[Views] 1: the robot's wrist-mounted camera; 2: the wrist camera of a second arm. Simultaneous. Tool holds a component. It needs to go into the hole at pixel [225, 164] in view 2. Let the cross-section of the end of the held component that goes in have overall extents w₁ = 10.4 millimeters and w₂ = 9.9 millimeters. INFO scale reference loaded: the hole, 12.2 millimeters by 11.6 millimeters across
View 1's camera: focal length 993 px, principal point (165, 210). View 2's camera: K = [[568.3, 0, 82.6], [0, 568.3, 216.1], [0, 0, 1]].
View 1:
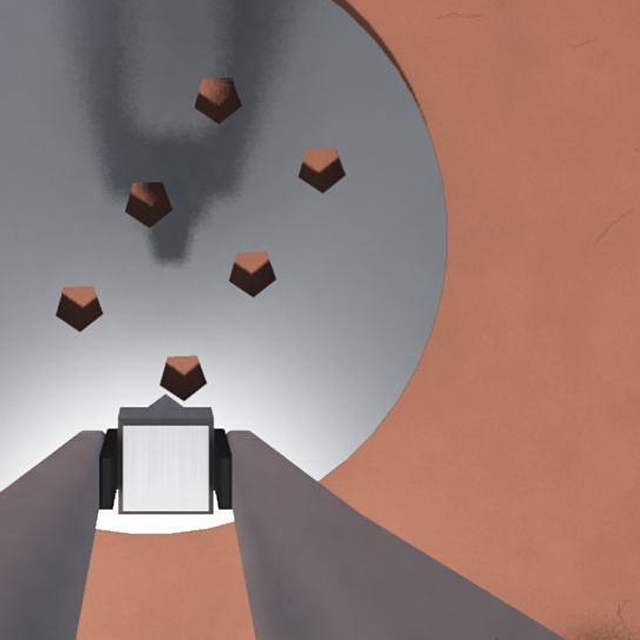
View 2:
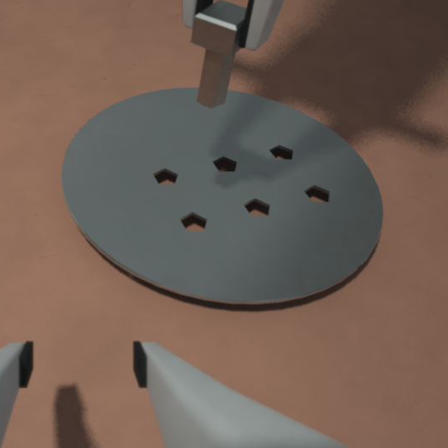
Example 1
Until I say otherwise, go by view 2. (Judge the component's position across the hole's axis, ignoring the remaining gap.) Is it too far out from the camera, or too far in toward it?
Too far in toward the camera, 41 mm.
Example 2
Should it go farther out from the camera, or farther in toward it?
Farther out from the camera, 41 mm.
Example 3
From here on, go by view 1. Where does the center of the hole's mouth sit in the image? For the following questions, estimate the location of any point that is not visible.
(148, 203)
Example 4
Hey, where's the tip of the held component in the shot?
(165, 421)
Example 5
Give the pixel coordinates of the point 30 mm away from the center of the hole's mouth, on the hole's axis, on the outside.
(146, 202)
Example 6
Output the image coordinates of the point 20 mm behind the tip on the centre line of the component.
(165, 446)
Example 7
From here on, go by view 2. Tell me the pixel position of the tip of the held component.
(209, 101)
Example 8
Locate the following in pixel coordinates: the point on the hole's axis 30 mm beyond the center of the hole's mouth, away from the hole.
(237, 113)
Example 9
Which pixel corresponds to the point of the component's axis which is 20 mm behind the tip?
(219, 52)
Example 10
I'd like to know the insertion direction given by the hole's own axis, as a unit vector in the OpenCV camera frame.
[-0.01, 0.70, 0.71]
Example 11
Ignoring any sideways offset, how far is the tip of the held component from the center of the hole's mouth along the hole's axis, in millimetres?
60 mm
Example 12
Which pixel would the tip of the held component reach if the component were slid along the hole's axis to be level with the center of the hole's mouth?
(187, 216)
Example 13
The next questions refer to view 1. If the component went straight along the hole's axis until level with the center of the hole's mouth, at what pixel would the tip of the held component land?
(165, 370)
